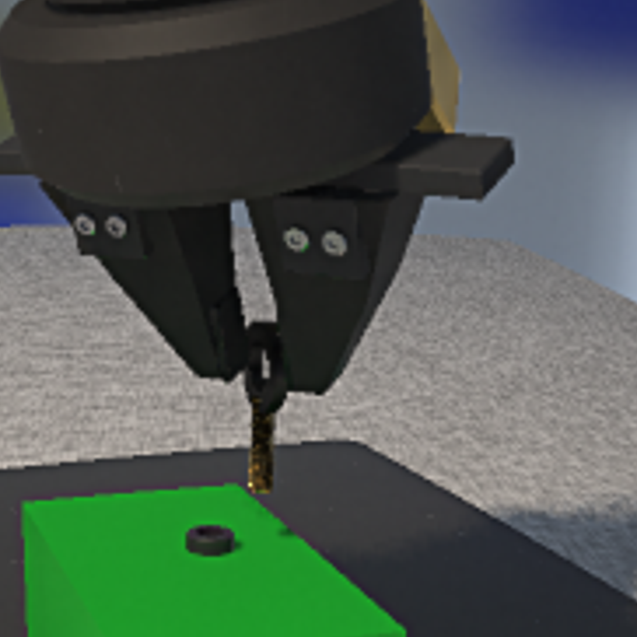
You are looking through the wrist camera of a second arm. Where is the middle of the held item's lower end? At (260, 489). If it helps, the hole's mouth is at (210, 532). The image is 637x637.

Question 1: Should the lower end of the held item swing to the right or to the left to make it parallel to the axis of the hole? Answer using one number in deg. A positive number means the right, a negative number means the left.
0

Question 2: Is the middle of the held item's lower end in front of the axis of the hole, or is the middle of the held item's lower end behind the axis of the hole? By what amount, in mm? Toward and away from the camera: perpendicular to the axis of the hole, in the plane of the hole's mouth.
Unclear from this view: probably between 2 mm in front and 9 mm behind. A closer look or another angle would help.

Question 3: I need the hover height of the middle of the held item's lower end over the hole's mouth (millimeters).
10 mm

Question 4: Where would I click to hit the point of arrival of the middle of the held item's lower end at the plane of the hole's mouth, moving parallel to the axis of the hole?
(259, 530)

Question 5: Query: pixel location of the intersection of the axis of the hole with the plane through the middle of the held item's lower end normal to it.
(211, 491)

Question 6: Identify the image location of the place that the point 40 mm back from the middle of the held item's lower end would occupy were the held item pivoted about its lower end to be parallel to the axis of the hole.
(265, 321)
